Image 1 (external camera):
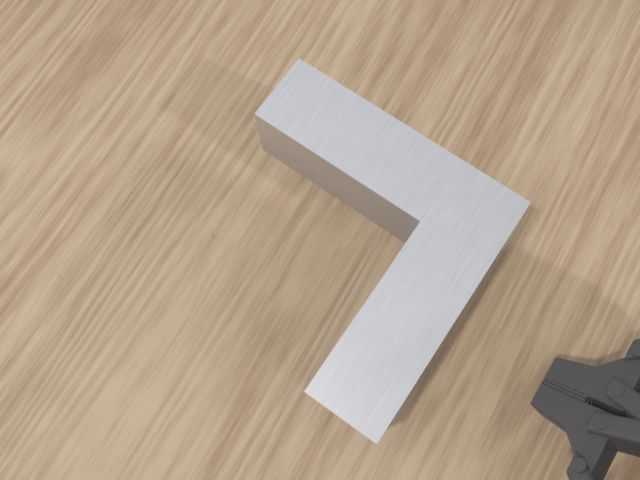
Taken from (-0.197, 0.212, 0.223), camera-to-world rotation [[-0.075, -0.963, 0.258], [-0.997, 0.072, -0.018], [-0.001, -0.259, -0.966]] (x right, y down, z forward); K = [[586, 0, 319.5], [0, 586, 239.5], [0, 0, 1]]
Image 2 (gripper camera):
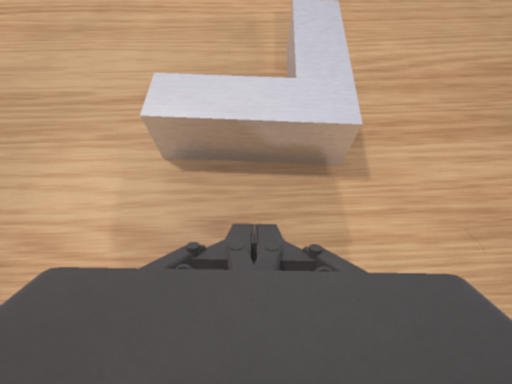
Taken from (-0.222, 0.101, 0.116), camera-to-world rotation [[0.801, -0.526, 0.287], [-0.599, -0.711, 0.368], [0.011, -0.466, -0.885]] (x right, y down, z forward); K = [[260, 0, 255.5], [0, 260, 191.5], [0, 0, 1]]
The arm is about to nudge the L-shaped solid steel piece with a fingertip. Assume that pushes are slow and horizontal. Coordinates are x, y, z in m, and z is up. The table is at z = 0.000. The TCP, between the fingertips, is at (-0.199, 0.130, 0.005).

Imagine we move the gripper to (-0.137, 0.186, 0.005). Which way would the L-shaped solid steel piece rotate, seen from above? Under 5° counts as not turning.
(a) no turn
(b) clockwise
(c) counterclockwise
a
